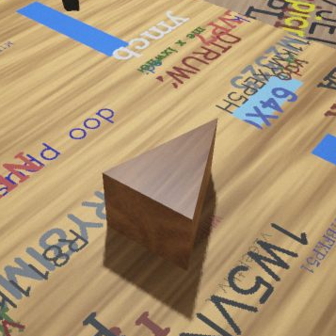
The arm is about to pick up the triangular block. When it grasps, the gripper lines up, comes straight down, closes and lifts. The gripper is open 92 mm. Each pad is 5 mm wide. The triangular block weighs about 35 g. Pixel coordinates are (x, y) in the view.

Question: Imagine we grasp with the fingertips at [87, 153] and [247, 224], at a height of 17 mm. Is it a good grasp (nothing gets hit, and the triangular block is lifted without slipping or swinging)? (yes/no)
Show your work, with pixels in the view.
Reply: Way in: clear.
The fingers overlap it by 22 mm from their tips.
Width at the pads: 30 mm
Once gripped, the pads press on it about 20° from head-on.
Weight: about 35 g
Center of mass: [170, 194], 4 mm horizontally from the middle of where it's gripped
The pads can hold that.
Answer: yes
